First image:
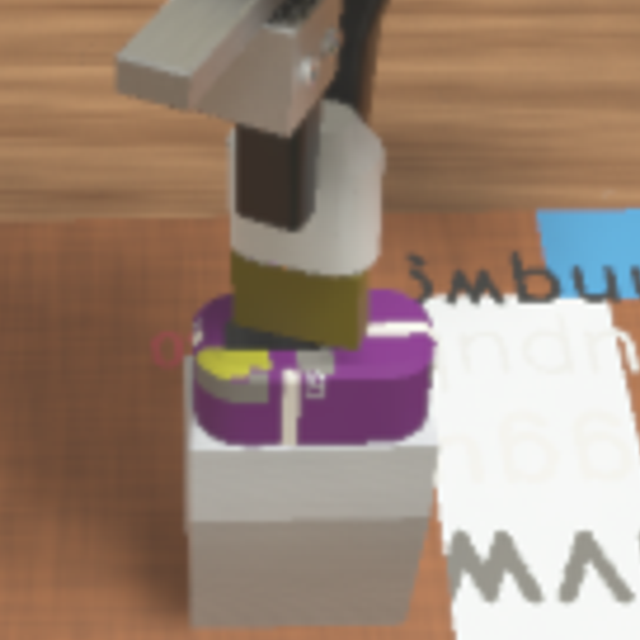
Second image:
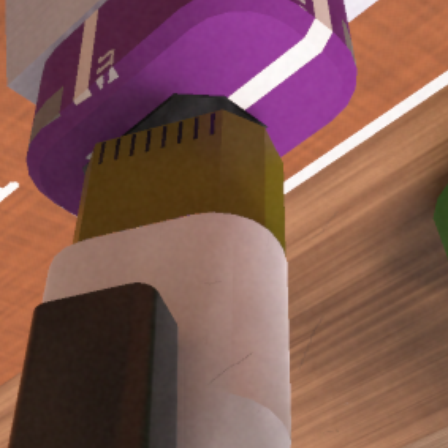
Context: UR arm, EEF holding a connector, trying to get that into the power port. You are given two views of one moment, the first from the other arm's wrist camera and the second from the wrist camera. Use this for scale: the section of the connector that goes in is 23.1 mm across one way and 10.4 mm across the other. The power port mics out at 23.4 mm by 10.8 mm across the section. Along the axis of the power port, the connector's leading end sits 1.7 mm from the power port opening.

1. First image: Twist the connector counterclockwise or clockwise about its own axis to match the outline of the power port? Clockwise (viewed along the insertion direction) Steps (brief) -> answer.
Across its tip, its midline runs from (243, 307) to (366, 334)
Matched to the power port, that would run from (239, 324) to (369, 317)
So it's rolled about 24° clockwise
Answer: Counterclockwise
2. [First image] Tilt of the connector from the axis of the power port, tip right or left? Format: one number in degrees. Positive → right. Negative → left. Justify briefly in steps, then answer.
Tip at (304, 321)
10 mm back along its center line: (304, 276)
If it were straight, that would be at (306, 277)
The difference has a component of 2.5 px left
At about 5.77 px/mm, that's 2.5 / 5.77 = 0.4 mm
Its back end leans asin(0.4 / 10) = 2° that way, so its tip points right
Answer: 2
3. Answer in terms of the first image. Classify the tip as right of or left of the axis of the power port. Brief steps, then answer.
Tip at (304, 321), power port at (290, 328)
Gap along the axis ≈ 1.7 mm
Pushed straight in, it lands at (303, 328)
Its miss has a component of 13.3 px right
Scale that way ≈ 5.61 px/mm
Offset = 13.3 / 5.61 = 2.4 mm
Answer: Right
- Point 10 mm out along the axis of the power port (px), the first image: (292, 285)
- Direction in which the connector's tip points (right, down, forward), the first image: [0.08, 0.76, 0.65]
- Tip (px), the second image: (175, 155)
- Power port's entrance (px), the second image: (162, 155)
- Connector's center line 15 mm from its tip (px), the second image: (166, 254)
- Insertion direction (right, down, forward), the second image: [0.05, -0.61, 0.79]
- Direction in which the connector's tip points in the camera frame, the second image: [0.10, -0.62, 0.78]
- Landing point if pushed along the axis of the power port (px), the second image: (176, 145)
